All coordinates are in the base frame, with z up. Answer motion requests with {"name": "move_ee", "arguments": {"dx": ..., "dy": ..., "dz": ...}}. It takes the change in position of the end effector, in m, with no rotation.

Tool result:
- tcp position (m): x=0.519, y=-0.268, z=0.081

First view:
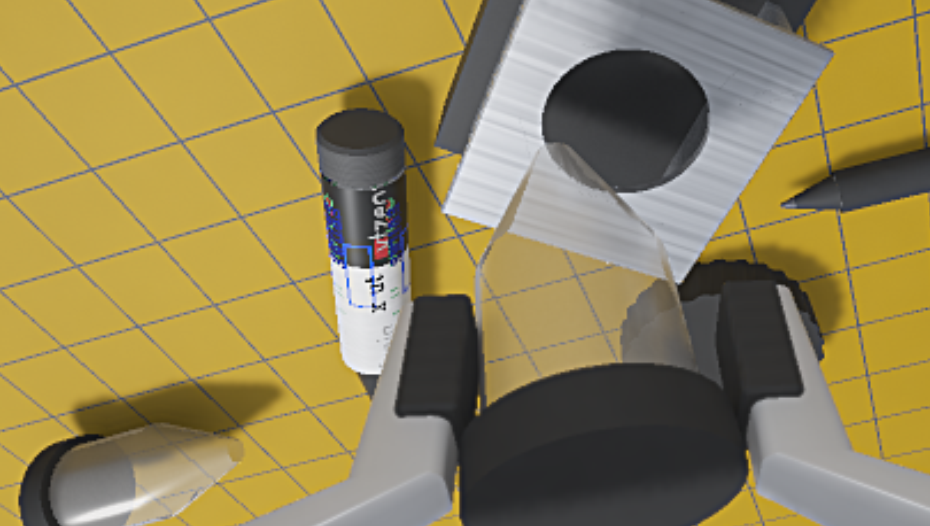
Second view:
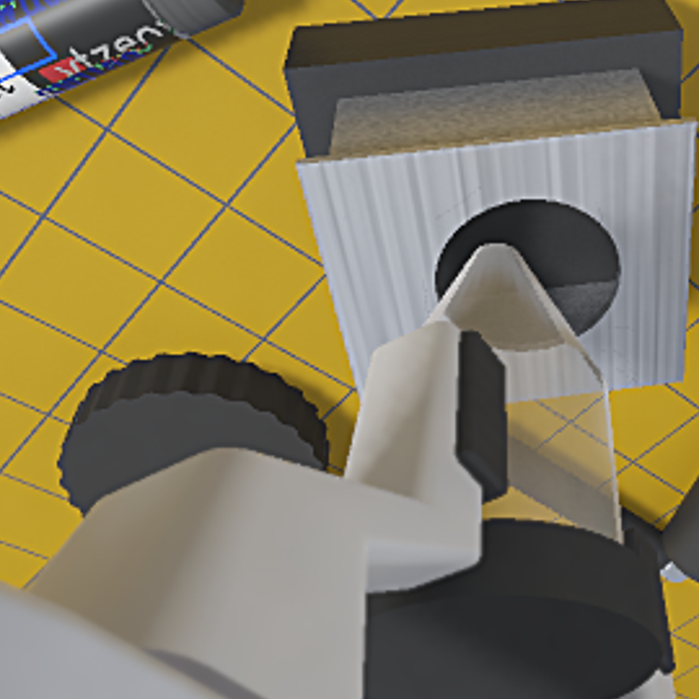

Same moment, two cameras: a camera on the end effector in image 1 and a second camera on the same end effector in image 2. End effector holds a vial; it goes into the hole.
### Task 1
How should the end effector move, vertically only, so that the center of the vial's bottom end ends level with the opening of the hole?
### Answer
{"name": "move_ee", "arguments": {"dx": 0.000, "dy": 0.000, "dz": -0.009}}
